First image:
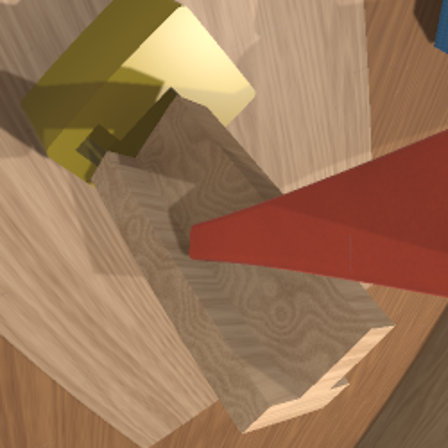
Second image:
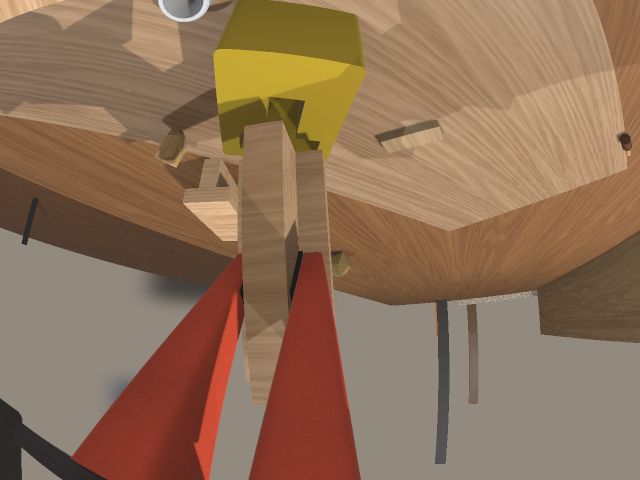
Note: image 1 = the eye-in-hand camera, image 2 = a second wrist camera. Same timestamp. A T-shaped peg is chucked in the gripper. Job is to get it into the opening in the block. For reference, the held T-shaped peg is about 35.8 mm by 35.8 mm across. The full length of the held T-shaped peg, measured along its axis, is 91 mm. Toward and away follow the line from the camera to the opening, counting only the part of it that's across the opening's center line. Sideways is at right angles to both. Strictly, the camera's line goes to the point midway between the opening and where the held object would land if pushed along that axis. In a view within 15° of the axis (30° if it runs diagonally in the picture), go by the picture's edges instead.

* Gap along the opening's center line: 11.6 mm
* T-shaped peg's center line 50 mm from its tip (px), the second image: (278, 274)
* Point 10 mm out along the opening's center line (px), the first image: (158, 150)
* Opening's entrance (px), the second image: (281, 127)
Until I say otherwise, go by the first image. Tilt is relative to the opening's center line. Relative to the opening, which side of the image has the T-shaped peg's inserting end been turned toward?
Right
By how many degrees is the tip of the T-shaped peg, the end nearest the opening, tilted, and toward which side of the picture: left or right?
6° to the right
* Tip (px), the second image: (275, 146)
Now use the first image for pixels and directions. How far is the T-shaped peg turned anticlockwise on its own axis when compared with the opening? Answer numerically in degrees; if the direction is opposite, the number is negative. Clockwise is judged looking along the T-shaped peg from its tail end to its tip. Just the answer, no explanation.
18
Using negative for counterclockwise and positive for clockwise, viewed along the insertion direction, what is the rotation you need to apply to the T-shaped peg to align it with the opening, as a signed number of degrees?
+18°
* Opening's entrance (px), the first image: (146, 136)
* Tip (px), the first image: (162, 145)
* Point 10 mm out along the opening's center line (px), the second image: (279, 146)
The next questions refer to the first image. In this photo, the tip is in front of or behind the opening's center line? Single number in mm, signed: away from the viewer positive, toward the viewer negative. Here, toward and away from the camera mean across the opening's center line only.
-1.9
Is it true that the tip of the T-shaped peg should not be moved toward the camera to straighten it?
Yes
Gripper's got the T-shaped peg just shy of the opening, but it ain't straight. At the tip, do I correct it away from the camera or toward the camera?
Away
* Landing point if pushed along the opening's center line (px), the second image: (277, 124)
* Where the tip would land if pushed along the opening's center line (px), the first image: (147, 130)
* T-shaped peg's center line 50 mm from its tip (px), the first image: (241, 255)
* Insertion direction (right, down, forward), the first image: [-0.58, -0.56, 0.59]
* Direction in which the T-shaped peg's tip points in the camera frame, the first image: [-0.54, -0.67, 0.51]
